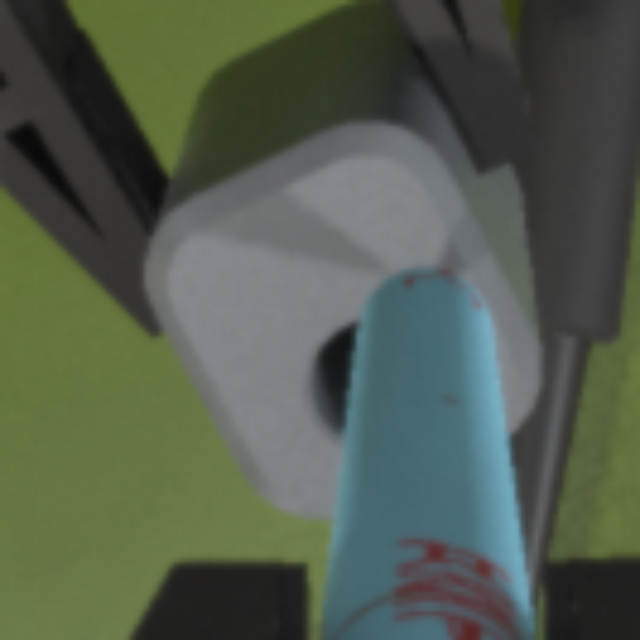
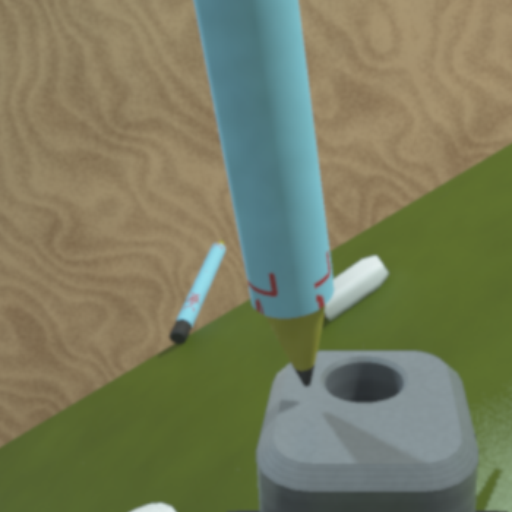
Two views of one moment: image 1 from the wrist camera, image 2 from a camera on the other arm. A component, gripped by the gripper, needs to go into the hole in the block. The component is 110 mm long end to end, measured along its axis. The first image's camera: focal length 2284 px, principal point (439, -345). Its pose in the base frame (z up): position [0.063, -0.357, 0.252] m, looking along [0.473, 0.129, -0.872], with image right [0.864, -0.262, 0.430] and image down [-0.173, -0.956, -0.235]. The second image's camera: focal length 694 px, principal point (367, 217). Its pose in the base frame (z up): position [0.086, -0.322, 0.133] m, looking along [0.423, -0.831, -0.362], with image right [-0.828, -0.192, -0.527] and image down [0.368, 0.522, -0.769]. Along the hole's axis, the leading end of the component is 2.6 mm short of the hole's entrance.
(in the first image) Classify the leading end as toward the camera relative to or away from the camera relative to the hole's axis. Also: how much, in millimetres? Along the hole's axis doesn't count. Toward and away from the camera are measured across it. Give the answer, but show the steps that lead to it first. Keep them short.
The first image: leading end at (424, 295), hole at (377, 385)
The second image: leading end at (307, 384), hole at (364, 378)
Let g be the gap along the axis, d the offset away from the first image's camera, and s the offset to the right in the first image
s ≈ 3.4 mm
In the first image it looks -6.5 mm out along the axis: 0.41 g + 0.91 d - 0.02 s = -6.5
In the second image it looks -0.7 mm out along the axis: 0.86 g + 0.46 d + 0.25 s = -0.7
Solving: g = 2.6 mm, d = -8.2 mm
=> 8.2 mm toward

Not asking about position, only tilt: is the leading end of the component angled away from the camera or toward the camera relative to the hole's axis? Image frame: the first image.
Away
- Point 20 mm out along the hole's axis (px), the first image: (372, 512)
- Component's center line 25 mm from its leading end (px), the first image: (425, 377)
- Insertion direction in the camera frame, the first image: [-0.01, -0.11, 0.99]
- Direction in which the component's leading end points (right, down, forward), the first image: [-0.01, 0.07, 1.00]
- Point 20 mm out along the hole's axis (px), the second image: (364, 233)
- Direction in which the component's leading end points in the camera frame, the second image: [0.08, 0.88, 0.46]
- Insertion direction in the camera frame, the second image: [0.00, 0.95, 0.31]
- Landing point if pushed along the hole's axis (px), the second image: (307, 402)
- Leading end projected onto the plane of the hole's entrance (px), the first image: (424, 282)

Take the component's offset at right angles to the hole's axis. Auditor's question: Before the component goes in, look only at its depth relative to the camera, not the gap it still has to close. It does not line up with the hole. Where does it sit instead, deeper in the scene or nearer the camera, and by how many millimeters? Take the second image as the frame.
Nearer the camera, 5.3 mm

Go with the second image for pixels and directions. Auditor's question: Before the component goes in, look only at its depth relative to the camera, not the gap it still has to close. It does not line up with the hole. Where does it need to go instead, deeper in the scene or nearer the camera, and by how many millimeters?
Deeper in the scene, 5.3 mm
